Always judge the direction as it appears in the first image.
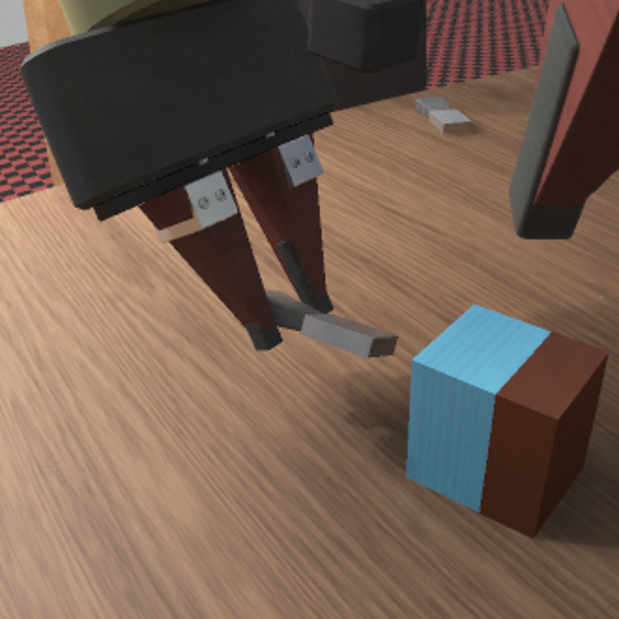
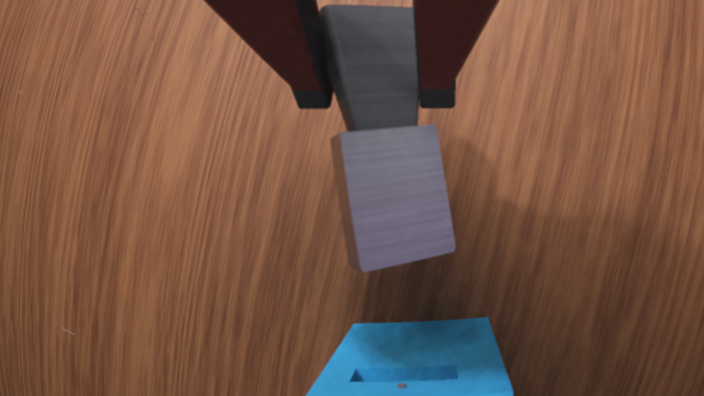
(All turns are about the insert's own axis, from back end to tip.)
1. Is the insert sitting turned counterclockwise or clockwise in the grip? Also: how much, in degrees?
30° clockwise
